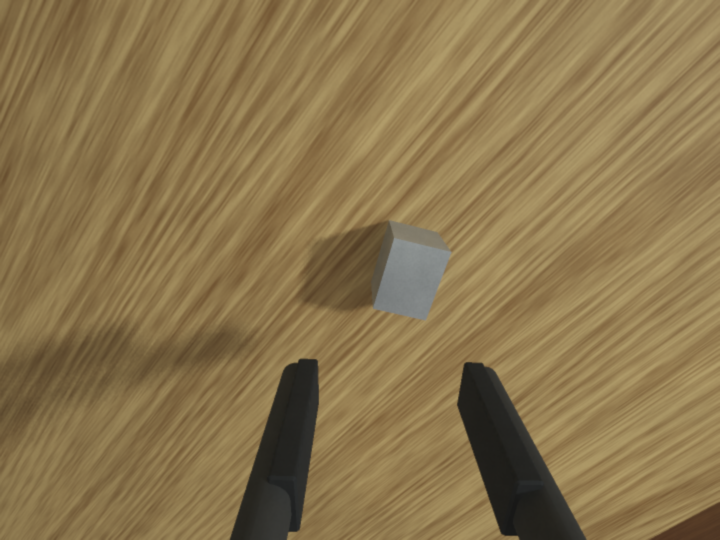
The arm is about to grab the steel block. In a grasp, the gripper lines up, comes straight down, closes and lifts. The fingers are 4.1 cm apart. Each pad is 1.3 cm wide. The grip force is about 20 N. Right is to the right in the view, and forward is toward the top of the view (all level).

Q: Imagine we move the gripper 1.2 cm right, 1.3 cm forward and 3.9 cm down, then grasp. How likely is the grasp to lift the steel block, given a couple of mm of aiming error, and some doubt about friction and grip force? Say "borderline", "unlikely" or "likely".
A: unlikely

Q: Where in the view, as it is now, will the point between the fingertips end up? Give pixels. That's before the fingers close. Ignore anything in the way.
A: (413, 284)

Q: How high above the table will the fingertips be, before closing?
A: 3.0 cm
